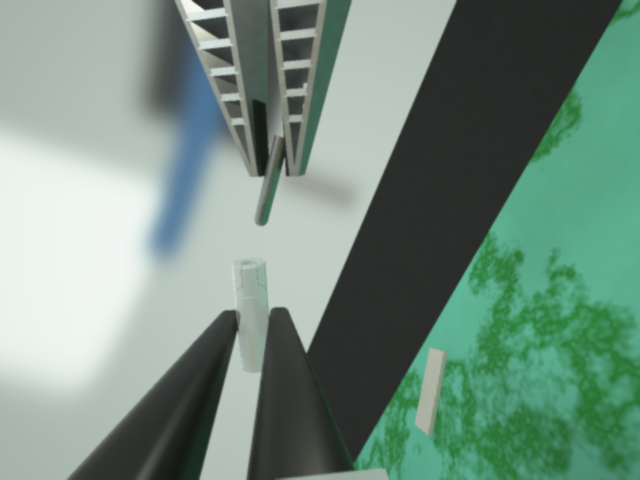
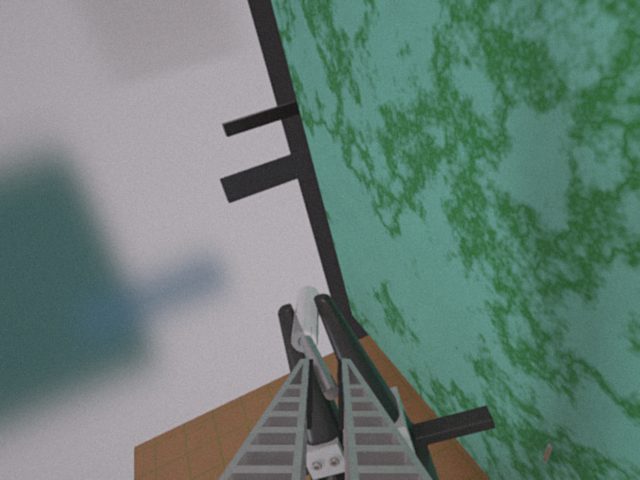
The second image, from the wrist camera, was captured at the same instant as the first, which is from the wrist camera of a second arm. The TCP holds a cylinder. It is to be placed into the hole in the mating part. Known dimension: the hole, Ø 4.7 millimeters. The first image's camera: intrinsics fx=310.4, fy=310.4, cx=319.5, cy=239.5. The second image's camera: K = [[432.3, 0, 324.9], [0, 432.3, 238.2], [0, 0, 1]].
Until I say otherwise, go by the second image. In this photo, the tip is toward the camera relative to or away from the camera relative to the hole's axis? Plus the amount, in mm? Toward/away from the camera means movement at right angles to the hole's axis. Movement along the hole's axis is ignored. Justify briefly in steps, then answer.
The second image: tip at [304, 338], hole at [304, 341]
The first image: tip at [259, 225], hole at [248, 262]
Let g be the gap along the axis, d the offset away from the second image's camera, and s the offset to the right in the second image
s ≈ -0.1 mm
In the second image it looks -1.2 mm out along the axis: 0.57 g + 0.82 d = -1.2
In the first image it looks 11.1 mm out along the axis: 0.95 g - 0.26 d - 0.16 s = 11.1
Solving: g = 9.5 mm, d = -8.0 mm
Answer: toward, 8.0 mm
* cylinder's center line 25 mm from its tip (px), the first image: [279, 146]
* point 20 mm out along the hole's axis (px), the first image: [243, 194]
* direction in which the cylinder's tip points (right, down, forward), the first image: [-0.30, 0.90, 0.32]
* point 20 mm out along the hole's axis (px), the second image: [301, 378]
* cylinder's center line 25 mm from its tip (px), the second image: [329, 387]
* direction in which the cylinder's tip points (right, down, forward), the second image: [-0.32, -0.35, 0.88]
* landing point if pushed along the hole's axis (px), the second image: [305, 322]
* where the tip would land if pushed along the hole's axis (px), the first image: [261, 254]
